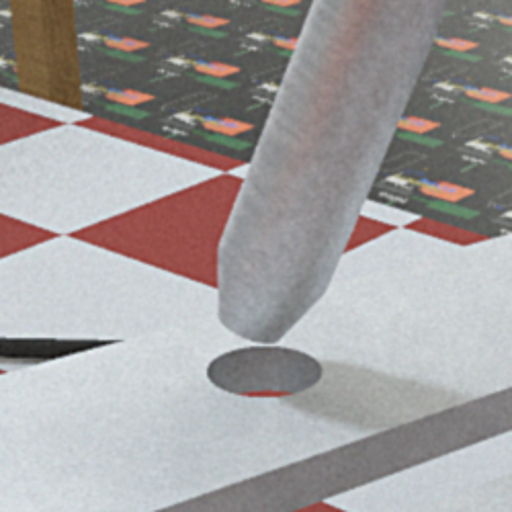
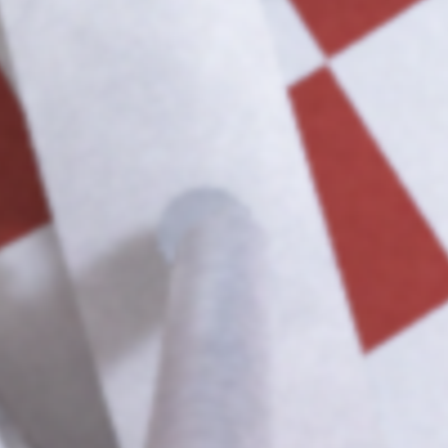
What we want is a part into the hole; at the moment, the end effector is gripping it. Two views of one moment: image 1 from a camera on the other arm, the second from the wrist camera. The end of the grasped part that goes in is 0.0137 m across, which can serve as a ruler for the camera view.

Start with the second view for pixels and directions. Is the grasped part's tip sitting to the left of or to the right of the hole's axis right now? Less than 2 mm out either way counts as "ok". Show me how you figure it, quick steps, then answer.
Leading end at (228,231), hole at (205,233)
Gap along the axis ≈ 4.7 mm
Pushed straight in, it lands at (226,227)
Its miss has a component of 20.8 px to the right
Scale that way ≈ 6.97 px/mm
Offset = 20.8 / 6.97 = 3.0 mm
So: Right
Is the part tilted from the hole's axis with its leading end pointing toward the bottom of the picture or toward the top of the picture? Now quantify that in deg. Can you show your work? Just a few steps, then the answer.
Leading end at (228,231)
30 mm back along its center line: (219,343)
If it were straight, that would be at (246,260)
The difference has a component of 86.0 px toward the bottom of the picture
At about 7.95 px/mm, that's 86.0 / 7.95 = 10.8 mm
Its tail end leans asin(10.8 / 30) = 21° that way, so its leading end points toward the top of the picture
So: 21° up
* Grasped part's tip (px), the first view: (249,326)
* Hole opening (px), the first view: (264,370)
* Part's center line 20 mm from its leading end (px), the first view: (309,179)
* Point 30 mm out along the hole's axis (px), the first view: (257,130)
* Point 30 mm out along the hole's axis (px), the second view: (218,262)
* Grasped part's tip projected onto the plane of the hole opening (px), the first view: (250,361)
